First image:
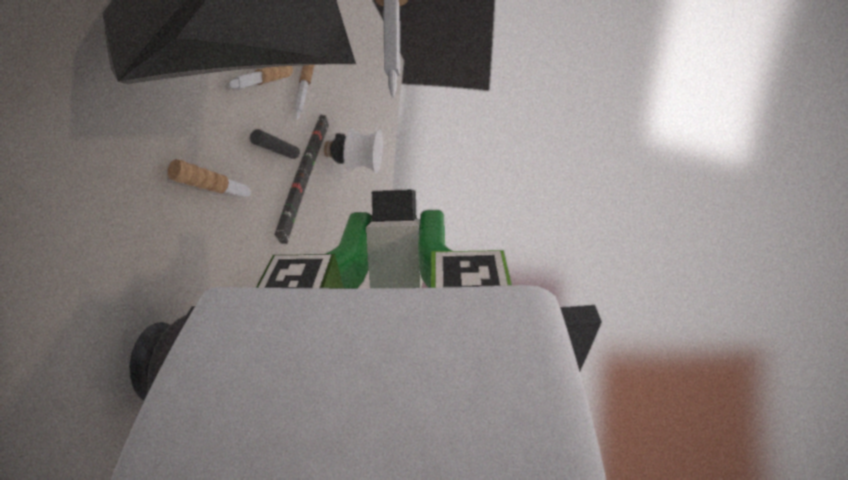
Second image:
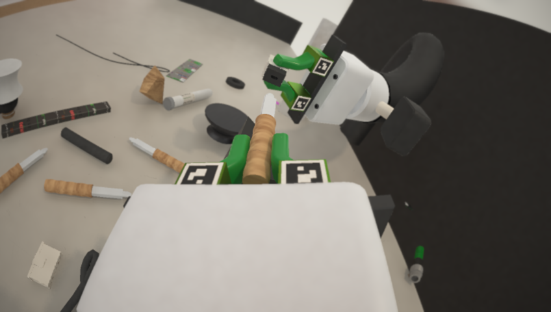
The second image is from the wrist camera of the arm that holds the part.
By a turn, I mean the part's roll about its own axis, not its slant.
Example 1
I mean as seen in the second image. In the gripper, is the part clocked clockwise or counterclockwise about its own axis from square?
clockwise
